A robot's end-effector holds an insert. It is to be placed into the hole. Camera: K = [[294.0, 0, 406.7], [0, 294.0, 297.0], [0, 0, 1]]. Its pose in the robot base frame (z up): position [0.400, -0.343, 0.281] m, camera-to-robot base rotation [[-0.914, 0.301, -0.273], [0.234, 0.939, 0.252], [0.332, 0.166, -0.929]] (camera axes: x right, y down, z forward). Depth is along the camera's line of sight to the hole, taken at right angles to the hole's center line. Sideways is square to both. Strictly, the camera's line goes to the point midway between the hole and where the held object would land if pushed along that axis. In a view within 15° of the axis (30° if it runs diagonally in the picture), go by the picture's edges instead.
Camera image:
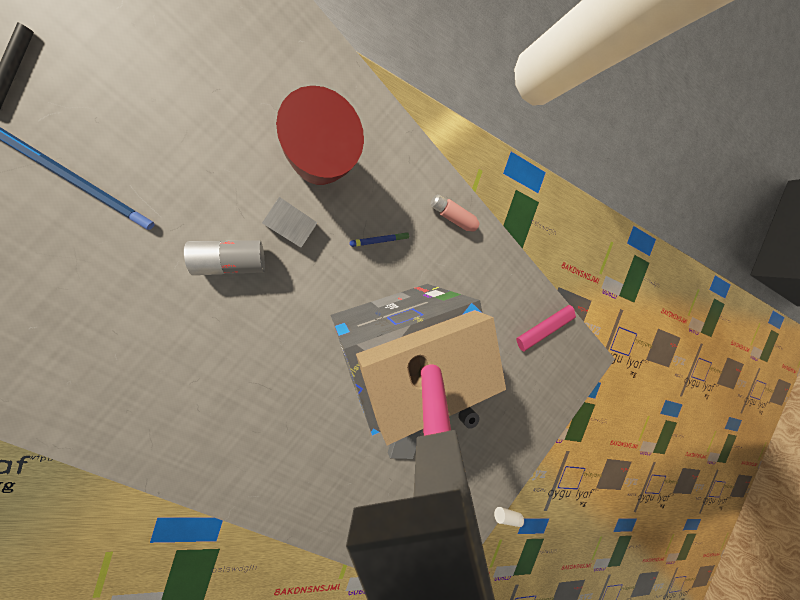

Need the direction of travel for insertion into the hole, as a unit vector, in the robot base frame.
[0.00, 0.00, -1.00]
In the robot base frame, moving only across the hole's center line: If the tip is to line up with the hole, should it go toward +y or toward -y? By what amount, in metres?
+y, 0.006 m
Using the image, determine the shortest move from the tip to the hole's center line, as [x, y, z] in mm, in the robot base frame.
[-0.3, 6.2, 0.0]
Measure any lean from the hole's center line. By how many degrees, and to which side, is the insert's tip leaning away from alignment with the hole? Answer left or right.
23 degrees, right
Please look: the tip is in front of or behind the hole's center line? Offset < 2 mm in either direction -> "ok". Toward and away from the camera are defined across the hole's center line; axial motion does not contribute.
in front
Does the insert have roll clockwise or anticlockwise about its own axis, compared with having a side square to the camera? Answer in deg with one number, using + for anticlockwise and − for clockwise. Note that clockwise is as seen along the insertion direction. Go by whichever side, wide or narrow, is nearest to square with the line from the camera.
6
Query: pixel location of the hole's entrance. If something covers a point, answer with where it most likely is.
(420, 372)
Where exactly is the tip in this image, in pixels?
(432, 379)
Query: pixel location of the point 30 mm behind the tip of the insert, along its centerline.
(436, 421)
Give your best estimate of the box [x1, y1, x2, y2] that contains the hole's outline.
[408, 356, 431, 388]
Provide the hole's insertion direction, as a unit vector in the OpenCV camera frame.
[-0.33, -0.17, 0.93]
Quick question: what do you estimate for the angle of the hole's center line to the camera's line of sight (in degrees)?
32°
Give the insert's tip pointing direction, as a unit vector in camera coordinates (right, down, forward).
[0.02, -0.37, 0.93]
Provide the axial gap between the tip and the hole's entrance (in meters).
0.023 m
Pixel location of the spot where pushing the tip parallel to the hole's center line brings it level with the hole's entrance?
(417, 363)
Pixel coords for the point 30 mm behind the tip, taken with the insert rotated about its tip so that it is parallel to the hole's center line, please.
(460, 407)
